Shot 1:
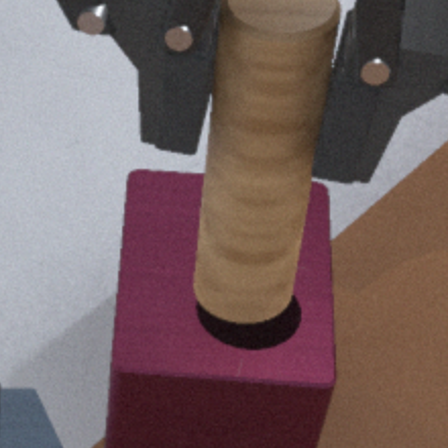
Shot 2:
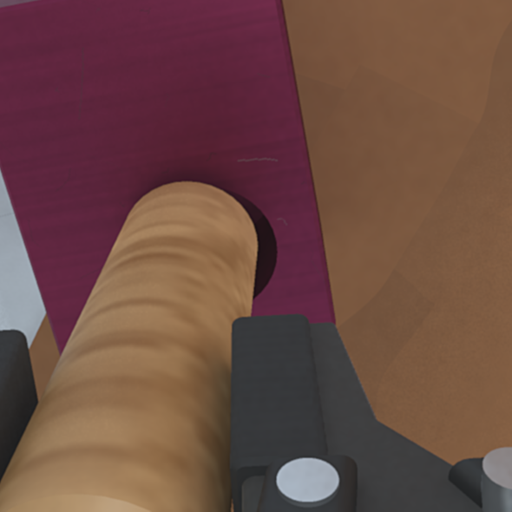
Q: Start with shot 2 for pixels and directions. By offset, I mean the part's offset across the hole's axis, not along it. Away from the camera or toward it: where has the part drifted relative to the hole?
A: Toward it
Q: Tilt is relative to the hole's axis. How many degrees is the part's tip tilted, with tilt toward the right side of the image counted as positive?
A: 2.2°
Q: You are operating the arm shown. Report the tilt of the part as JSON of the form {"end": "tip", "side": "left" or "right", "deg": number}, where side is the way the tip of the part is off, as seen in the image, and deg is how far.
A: {"end": "tip", "side": "right", "deg": 2.2}
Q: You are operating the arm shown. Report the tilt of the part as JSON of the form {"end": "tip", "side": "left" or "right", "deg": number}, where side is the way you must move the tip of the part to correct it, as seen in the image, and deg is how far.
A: {"end": "tip", "side": "left", "deg": 2.2}
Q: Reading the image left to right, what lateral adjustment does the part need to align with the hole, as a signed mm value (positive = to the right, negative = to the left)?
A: +2.7 mm
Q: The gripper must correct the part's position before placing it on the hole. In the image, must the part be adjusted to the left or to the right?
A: To the right
